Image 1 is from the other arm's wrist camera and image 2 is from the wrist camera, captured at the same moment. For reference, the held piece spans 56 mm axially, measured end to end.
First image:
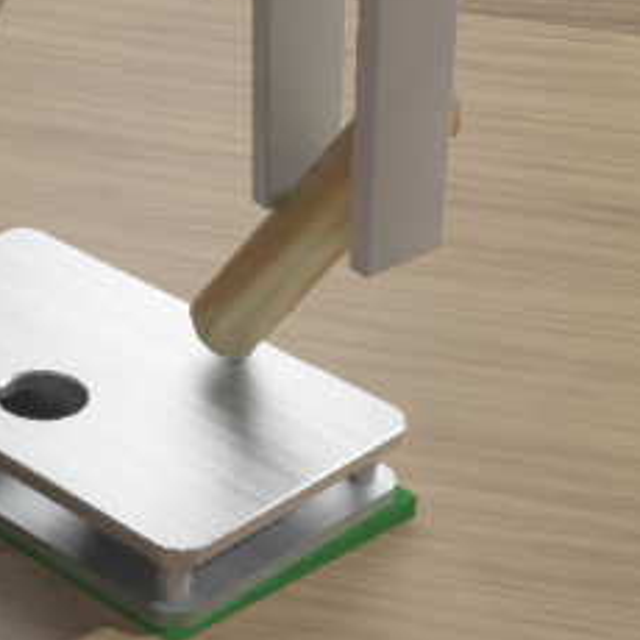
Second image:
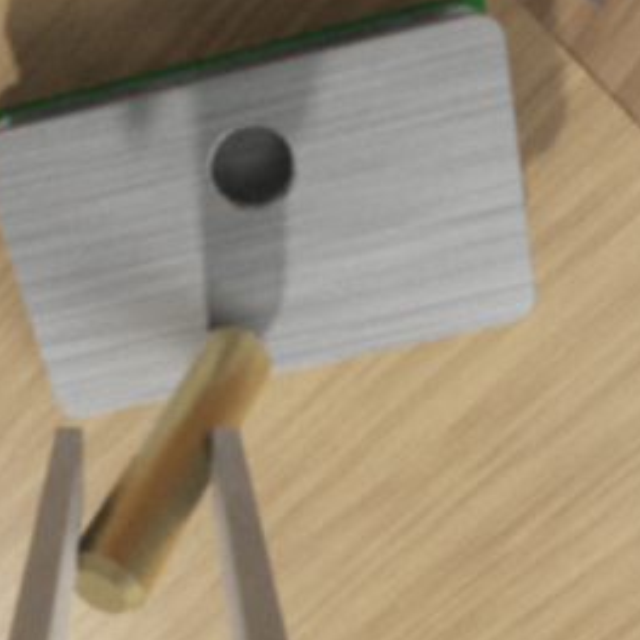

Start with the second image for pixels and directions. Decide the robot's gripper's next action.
Swing the held piece's back end 30 degrees right and 12 degrees towards the camera, pivoting on its tip. Move the held piece 10 mm right and 31 mm towards the camera. Then push it straight in.

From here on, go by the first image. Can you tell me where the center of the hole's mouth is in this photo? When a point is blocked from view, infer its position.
(42, 395)

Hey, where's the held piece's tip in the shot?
(215, 334)

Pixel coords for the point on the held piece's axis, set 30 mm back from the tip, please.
(327, 211)

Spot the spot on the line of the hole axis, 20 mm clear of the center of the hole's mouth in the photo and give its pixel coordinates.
(46, 282)

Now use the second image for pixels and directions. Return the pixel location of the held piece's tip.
(241, 348)

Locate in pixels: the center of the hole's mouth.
(252, 168)

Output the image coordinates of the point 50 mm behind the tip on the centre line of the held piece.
(116, 563)

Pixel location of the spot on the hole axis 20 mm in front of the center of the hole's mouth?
(264, 201)

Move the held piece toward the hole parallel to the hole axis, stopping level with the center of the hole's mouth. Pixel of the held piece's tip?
(240, 343)

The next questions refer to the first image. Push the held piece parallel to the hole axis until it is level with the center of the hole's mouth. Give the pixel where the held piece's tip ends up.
(214, 348)

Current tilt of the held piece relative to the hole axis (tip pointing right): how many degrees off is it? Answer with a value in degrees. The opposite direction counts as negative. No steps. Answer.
-30

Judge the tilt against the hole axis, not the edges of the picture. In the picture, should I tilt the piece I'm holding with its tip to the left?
No
